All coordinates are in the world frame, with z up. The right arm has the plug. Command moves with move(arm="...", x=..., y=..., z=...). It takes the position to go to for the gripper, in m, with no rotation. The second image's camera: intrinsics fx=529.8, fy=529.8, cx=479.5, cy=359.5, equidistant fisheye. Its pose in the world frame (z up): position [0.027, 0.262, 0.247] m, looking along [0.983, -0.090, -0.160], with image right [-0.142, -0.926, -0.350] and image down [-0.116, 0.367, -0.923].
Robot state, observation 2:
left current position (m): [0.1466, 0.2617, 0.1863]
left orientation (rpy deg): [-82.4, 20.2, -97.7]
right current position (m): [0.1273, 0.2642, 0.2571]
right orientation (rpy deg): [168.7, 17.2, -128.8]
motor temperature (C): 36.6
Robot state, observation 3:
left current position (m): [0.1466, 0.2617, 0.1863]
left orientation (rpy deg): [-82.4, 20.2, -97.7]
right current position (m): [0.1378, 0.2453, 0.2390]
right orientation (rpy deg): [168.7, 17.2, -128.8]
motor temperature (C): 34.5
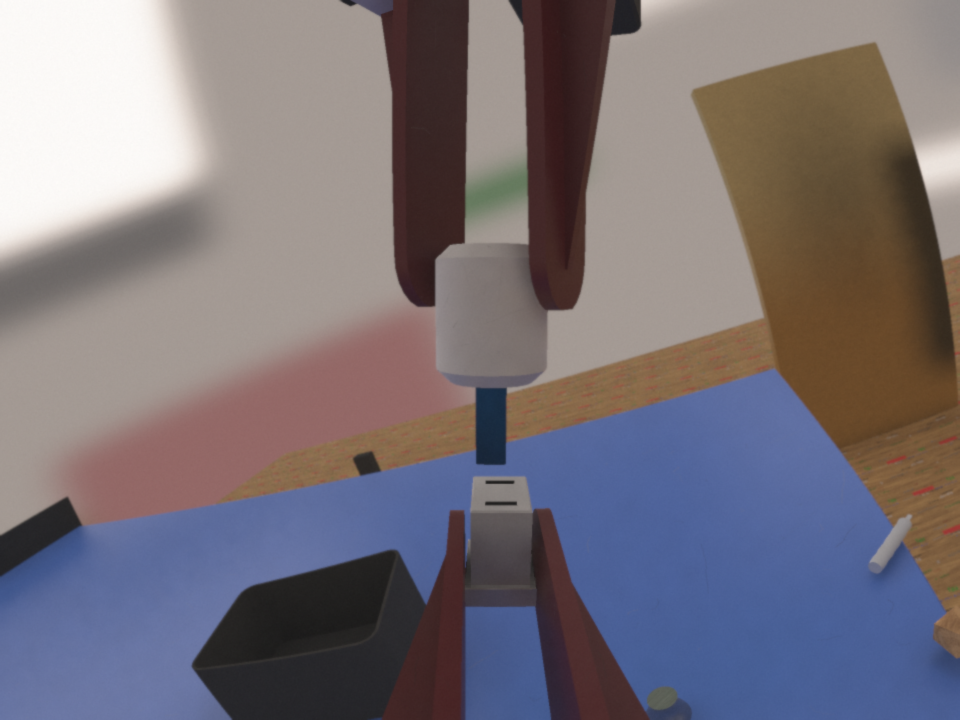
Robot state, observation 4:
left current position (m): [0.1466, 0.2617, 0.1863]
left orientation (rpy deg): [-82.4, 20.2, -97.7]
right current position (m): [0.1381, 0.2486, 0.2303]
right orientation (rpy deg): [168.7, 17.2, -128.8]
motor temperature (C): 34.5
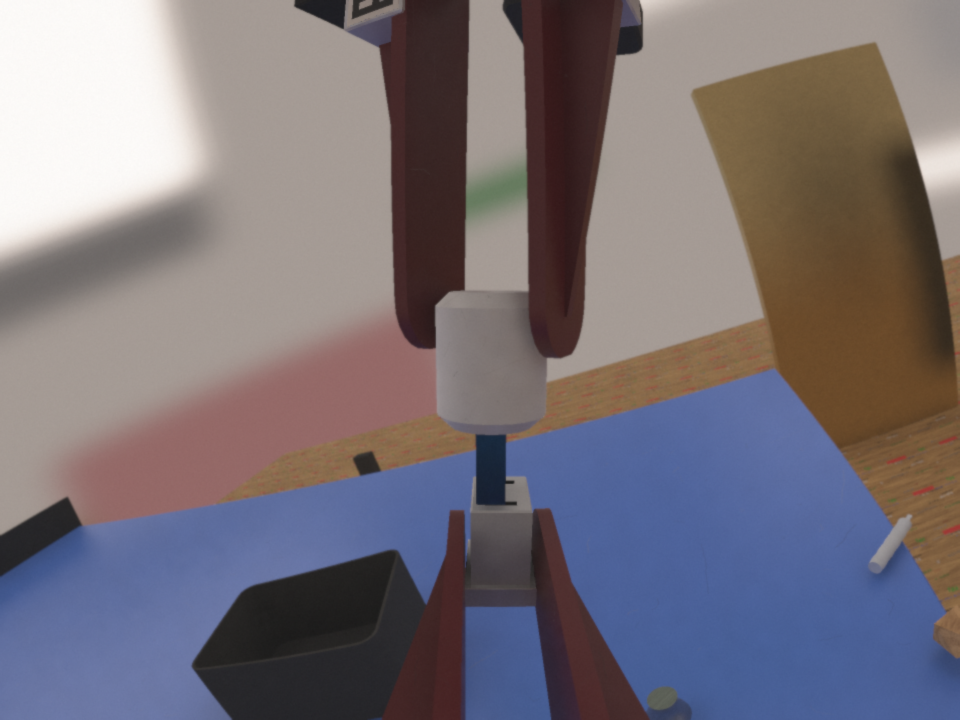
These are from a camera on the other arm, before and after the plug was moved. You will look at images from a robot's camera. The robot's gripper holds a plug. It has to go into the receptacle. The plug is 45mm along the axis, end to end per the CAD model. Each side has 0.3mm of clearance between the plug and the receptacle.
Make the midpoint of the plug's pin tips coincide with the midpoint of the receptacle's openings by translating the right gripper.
move(arm="right", x=0.1393, y=0.2466, z=0.2291)

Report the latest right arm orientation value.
[168.7, 17.2, -128.8]

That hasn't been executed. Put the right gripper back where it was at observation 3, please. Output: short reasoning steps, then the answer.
Now at [0.1381, 0.2486, 0.2303]
Move by [-0.0003, -0.0033, 0.0087]
x: 0.1381 - 0.0003 = 0.1378
y: 0.2486 - 0.0033 = 0.2453
z: 0.2303 + 0.0087 = 0.2390
Final answer: move(arm="right", x=0.1378, y=0.2453, z=0.2390)
